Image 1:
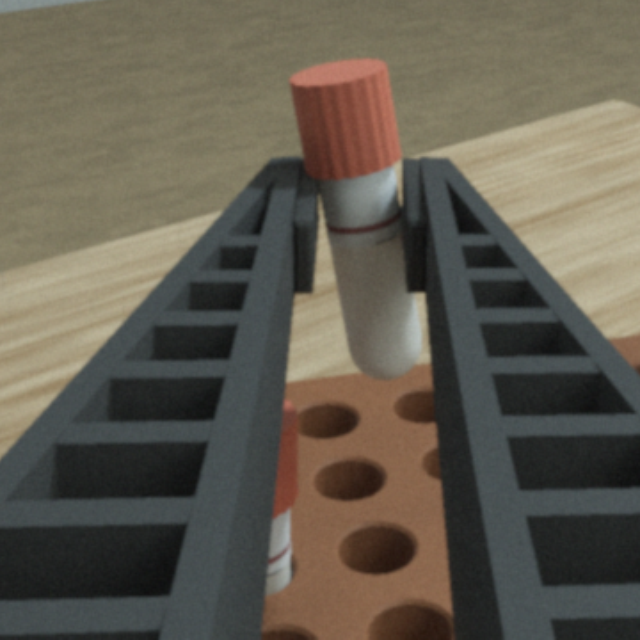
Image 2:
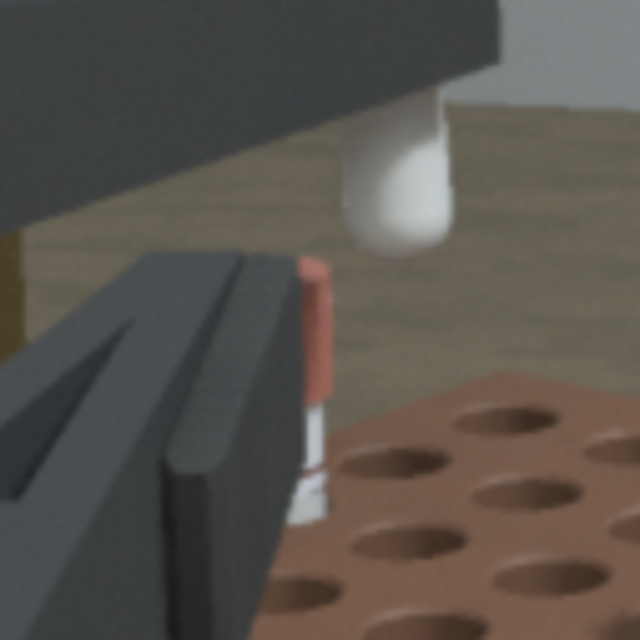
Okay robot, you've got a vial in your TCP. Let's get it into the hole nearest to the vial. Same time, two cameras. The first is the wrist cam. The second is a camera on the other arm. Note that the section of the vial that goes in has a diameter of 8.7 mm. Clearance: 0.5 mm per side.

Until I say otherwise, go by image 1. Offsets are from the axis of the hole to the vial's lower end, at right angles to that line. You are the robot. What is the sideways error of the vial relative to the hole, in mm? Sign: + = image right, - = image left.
+1.4 mm
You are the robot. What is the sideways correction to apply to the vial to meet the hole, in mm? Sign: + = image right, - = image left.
-1.4 mm
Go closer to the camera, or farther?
Farther.
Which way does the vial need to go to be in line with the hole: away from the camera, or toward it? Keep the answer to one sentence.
It needs to go away from the camera.
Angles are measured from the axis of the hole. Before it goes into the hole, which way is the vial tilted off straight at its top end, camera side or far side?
Far side
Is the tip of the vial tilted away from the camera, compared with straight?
No
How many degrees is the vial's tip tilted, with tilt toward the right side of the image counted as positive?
10°
